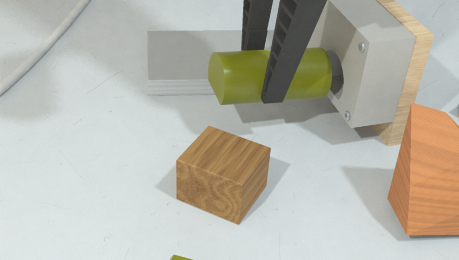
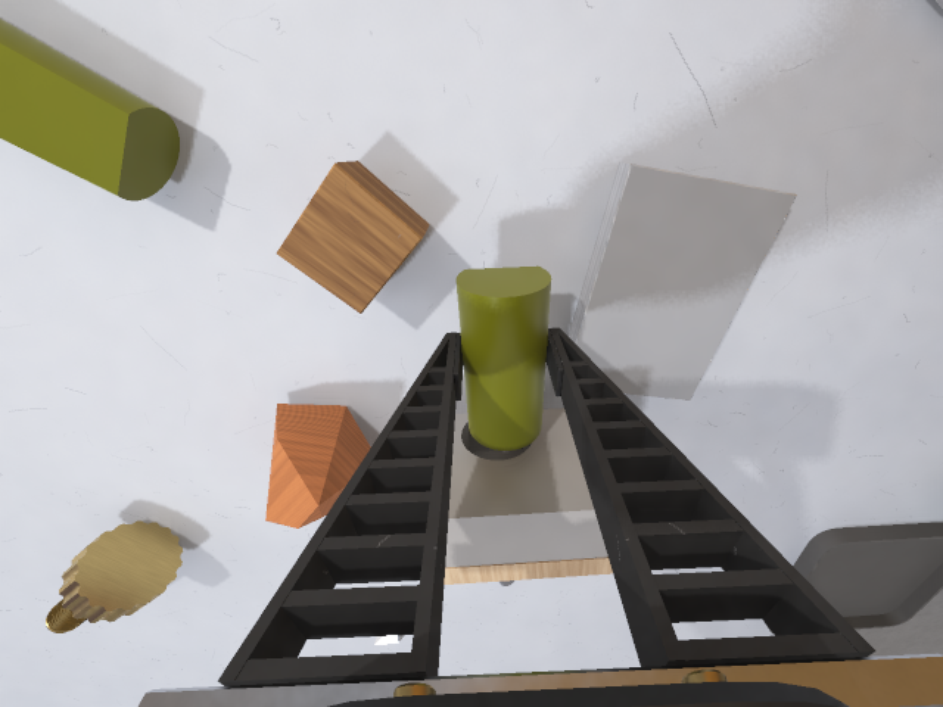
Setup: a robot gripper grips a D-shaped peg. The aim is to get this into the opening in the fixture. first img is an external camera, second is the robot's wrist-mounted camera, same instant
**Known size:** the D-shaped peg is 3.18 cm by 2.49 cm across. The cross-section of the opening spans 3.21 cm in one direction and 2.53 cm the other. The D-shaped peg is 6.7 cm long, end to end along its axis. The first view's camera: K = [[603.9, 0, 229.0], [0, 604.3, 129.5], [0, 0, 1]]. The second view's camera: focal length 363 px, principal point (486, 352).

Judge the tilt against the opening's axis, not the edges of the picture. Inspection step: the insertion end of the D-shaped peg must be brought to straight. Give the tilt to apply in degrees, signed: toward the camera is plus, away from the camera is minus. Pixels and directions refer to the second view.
4°
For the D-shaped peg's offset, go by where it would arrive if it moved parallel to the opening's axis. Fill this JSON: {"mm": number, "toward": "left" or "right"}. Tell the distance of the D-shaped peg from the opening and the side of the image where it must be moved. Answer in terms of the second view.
{"mm": 3.5, "toward": "left"}
